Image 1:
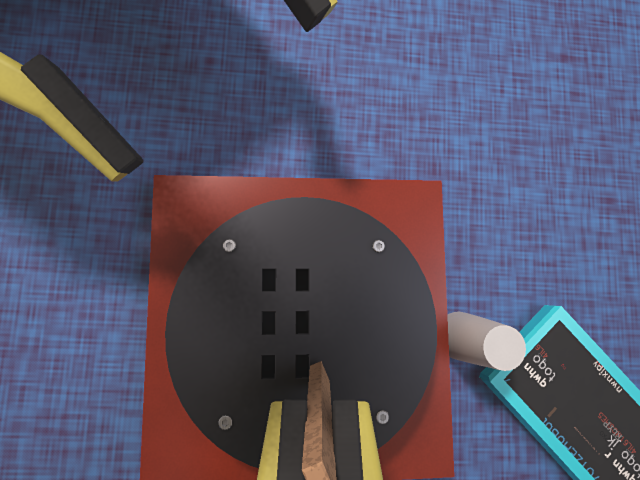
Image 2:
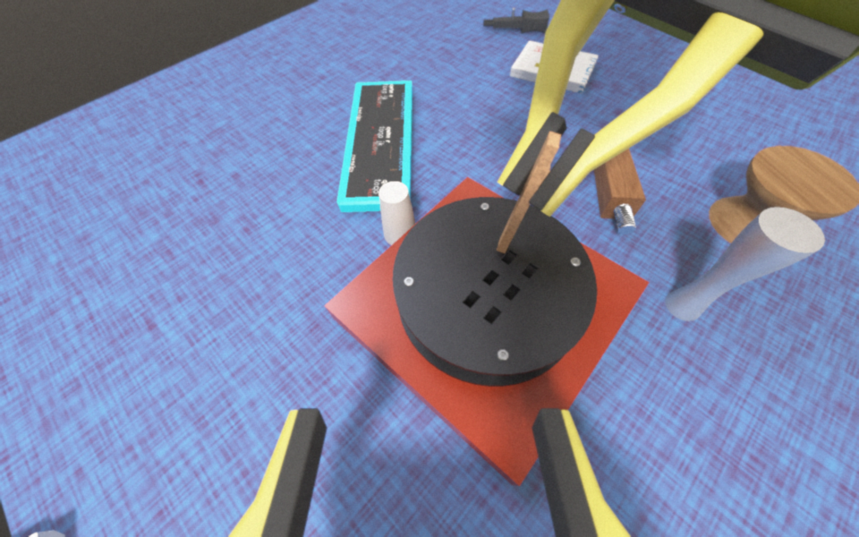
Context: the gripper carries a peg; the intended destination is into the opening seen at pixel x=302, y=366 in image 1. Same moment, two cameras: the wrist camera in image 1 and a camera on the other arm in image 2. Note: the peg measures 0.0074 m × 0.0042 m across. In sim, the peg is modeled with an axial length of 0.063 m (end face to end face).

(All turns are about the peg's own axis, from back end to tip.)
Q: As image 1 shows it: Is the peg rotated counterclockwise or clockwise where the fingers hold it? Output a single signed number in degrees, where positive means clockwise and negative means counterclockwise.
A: -23.0

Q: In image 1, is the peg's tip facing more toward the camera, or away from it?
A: away

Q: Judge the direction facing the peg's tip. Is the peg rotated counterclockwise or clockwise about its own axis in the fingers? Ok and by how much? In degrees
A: clockwise, 23.0°

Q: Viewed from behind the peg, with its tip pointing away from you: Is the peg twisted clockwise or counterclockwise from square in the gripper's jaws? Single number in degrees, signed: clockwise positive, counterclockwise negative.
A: -23.0
